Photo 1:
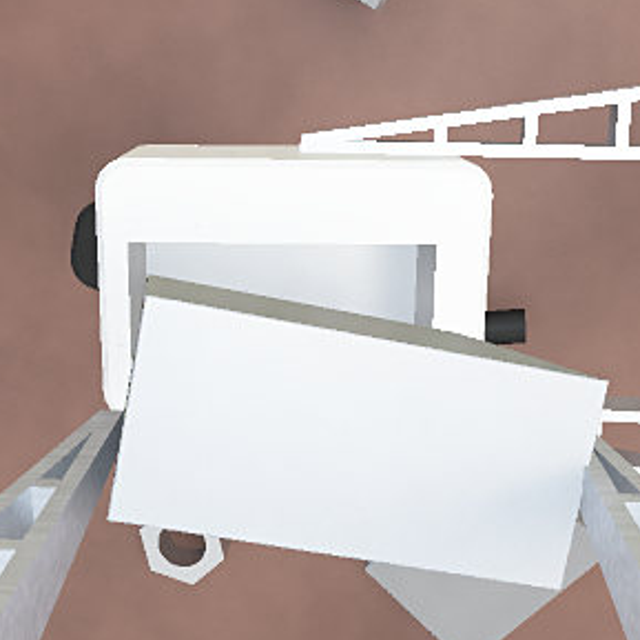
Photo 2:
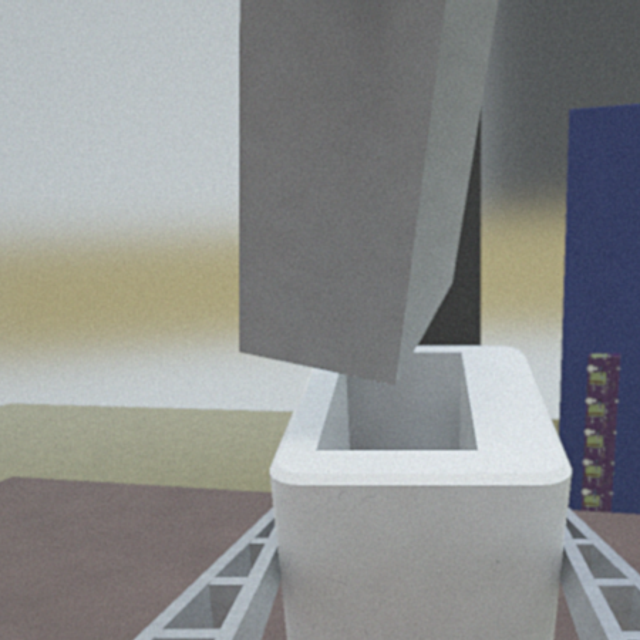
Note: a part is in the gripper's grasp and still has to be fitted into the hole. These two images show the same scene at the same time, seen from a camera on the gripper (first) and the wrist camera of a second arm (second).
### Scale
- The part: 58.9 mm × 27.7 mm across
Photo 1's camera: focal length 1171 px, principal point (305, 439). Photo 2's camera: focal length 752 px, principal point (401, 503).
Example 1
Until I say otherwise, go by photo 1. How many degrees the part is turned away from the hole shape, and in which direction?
11° clockwise
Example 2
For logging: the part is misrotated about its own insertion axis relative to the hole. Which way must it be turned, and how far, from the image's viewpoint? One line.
counterclockwise 11 degrees
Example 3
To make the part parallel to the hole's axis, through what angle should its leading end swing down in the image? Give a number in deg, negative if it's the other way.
-8
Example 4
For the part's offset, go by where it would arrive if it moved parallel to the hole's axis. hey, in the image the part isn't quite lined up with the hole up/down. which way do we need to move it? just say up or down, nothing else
up
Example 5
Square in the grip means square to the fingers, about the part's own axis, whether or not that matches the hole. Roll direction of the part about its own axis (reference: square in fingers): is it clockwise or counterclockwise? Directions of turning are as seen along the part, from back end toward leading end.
Clockwise
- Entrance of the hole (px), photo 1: (282, 317)
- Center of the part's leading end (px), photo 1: (292, 377)
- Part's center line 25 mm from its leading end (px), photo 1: (309, 395)
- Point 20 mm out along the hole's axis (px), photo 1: (282, 339)
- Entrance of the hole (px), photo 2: (400, 393)
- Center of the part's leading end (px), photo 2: (361, 313)
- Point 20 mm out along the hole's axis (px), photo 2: (399, 298)
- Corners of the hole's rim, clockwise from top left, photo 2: (345, 352), (461, 351), (478, 450), (315, 451)
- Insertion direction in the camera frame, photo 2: [0.01, 0.88, 0.47]
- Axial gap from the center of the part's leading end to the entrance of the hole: 18 mm
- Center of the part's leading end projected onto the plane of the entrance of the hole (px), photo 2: (364, 396)
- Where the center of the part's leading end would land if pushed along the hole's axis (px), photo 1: (291, 355)
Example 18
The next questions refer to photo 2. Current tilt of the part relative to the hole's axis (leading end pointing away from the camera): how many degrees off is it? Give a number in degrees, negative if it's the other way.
7
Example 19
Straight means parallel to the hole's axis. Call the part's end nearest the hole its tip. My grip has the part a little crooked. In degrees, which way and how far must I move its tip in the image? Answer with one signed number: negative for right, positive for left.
-8°
